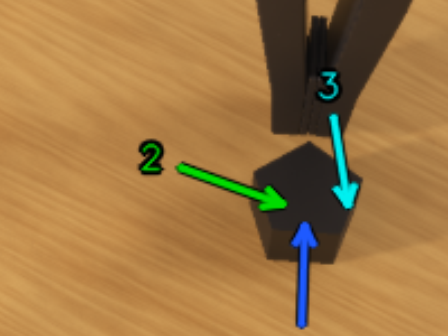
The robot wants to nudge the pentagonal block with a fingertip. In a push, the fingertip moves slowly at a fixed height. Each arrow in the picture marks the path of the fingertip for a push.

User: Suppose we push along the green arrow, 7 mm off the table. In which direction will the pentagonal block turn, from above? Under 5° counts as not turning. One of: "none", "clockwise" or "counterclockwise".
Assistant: none
